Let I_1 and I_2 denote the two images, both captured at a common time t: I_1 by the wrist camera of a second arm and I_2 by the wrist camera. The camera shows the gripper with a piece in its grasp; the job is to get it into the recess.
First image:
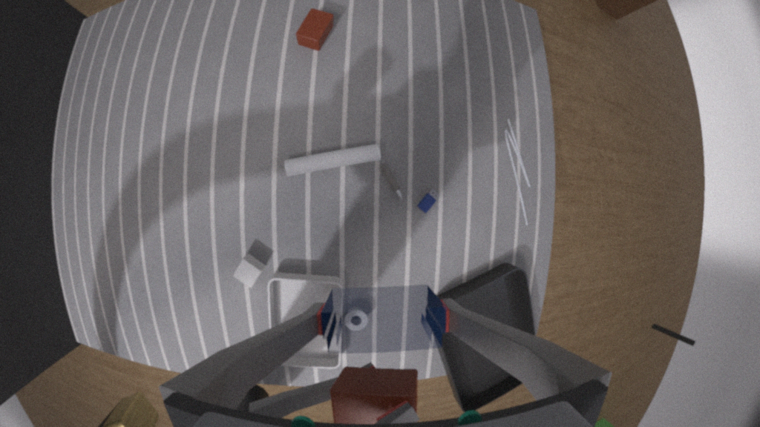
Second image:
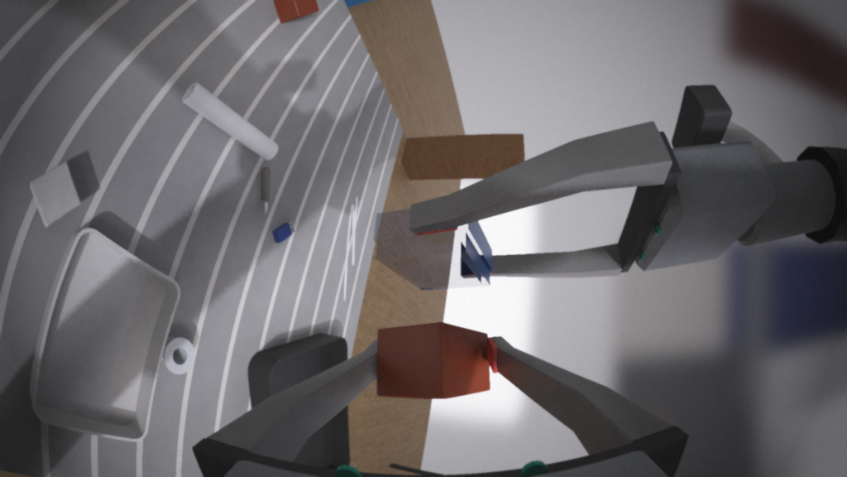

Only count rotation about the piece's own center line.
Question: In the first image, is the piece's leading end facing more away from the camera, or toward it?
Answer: toward
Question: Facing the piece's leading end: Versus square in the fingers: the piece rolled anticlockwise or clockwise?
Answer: clockwise
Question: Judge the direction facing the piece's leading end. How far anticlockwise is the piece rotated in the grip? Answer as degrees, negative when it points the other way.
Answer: -30
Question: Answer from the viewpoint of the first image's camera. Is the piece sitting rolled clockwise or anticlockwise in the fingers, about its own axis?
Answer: clockwise
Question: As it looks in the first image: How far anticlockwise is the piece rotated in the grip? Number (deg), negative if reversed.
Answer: -30
